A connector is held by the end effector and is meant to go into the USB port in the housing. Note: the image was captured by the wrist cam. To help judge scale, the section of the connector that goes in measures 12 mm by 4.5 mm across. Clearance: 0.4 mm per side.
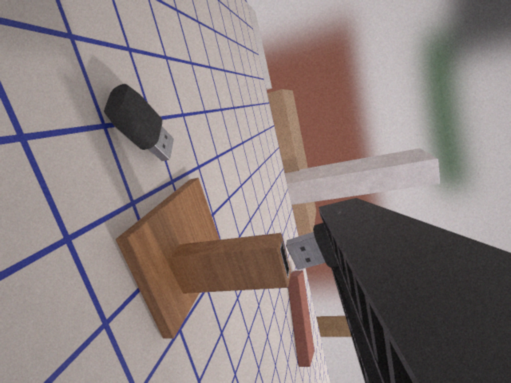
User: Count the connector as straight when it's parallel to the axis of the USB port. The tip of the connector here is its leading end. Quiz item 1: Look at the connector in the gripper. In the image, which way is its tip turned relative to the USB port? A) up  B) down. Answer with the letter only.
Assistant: B
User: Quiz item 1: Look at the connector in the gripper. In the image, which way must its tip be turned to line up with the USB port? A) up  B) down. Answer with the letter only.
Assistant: A
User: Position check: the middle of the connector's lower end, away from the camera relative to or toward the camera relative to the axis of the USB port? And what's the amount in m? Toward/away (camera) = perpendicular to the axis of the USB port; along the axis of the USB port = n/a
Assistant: 0.002 m away
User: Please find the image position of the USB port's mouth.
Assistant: (284, 259)
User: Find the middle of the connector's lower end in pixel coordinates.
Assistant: (291, 255)
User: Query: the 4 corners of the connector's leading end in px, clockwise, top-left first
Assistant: (286, 239), (297, 263), (297, 270), (285, 245)
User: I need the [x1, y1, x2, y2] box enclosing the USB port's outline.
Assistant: [280, 242, 289, 277]
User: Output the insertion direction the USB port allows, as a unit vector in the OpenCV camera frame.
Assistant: [-0.94, 0.15, 0.30]
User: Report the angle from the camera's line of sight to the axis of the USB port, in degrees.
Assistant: 76.6
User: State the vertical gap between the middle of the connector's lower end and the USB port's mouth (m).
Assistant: 0.002
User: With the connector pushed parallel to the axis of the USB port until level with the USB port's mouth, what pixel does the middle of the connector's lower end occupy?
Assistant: (286, 255)
